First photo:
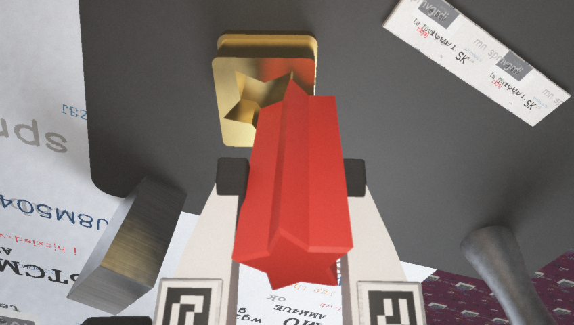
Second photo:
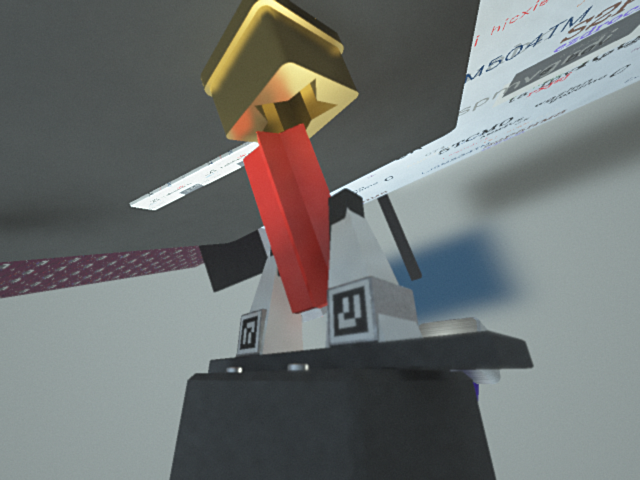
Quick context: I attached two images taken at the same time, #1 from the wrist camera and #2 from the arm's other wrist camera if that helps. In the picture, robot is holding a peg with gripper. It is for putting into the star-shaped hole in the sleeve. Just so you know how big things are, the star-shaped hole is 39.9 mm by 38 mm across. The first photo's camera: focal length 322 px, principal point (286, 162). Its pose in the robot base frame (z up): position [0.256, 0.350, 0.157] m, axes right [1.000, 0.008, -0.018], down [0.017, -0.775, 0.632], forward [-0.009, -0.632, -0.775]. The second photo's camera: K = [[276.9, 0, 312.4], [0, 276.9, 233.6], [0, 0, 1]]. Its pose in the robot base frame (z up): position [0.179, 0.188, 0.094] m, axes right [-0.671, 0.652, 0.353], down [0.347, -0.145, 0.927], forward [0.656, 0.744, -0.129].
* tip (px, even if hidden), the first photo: (299, 111)
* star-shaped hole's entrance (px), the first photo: (265, 106)
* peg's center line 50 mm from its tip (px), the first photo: (296, 197)
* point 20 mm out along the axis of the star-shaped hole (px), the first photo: (261, 131)
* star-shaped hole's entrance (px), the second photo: (293, 115)
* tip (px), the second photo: (276, 144)
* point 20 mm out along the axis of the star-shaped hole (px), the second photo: (310, 157)
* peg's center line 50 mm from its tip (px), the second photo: (312, 245)
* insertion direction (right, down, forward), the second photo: [-0.35, -0.93, 0.13]
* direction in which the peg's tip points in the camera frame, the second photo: [-0.33, -0.92, 0.19]
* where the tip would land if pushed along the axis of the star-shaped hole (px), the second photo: (273, 136)
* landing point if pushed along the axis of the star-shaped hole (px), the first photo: (299, 106)
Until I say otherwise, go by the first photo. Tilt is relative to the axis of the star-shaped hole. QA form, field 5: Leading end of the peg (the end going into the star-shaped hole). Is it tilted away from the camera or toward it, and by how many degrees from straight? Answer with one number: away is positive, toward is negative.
-4°
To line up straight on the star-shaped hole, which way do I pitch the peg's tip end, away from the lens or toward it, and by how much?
Away from the lens, 4°
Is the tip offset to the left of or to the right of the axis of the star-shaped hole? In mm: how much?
right, 15.2 mm
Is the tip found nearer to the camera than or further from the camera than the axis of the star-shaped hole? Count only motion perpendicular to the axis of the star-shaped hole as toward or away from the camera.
nearer
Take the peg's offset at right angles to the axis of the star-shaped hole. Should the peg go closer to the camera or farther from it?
Farther
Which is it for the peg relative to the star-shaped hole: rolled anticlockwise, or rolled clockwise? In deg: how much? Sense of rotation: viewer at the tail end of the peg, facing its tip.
clockwise, 22°
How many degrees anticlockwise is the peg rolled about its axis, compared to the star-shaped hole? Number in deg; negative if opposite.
-22
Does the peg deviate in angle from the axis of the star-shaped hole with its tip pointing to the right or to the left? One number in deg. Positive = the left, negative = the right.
-1
